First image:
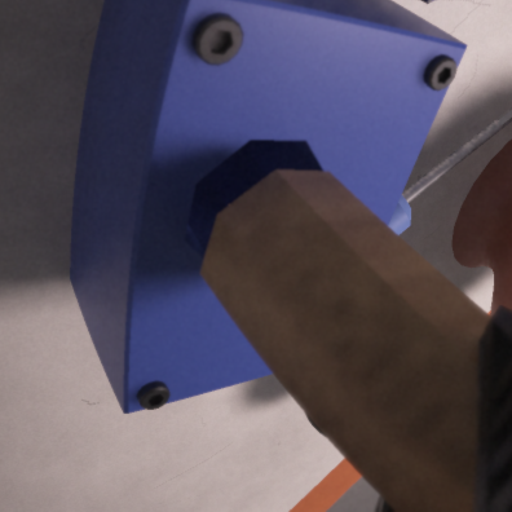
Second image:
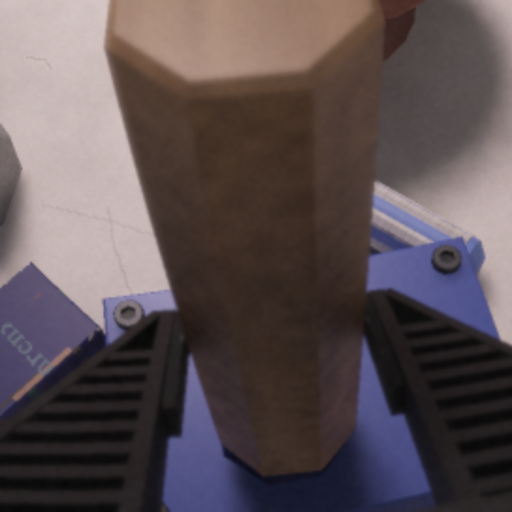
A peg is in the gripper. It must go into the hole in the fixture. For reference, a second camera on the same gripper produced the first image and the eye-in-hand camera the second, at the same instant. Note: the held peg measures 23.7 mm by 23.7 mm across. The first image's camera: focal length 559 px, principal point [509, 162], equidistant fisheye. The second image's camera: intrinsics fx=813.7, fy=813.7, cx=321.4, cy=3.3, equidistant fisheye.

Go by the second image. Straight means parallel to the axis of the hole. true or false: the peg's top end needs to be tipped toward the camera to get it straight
true
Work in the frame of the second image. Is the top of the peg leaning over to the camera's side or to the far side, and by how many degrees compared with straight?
To the far side, 3 degrees.
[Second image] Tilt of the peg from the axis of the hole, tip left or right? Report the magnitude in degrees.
0 degrees
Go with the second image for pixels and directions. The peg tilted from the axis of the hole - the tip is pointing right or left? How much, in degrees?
0 degrees
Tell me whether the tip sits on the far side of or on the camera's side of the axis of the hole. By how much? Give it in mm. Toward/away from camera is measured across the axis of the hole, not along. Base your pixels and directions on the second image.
camera's side, 0.7 mm
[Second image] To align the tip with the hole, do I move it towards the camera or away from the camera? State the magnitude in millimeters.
away, 0.7 mm
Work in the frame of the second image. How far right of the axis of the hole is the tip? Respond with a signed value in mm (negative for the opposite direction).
0.6
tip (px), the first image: [272, 235]
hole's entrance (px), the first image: [258, 207]
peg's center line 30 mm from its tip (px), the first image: [407, 379]
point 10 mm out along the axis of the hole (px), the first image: [290, 247]
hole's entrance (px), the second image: [283, 421]
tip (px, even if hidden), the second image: [285, 413]
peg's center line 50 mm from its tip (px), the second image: [268, 270]
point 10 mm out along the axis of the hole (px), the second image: [281, 403]
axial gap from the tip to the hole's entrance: 6.3 mm
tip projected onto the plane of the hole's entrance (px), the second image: [286, 424]
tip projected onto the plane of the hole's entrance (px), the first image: [254, 210]
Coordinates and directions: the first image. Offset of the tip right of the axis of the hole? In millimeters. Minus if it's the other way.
-0.9
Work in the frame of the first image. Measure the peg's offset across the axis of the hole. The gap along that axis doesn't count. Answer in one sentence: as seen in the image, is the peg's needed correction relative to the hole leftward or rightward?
Its needed correction is rightward.
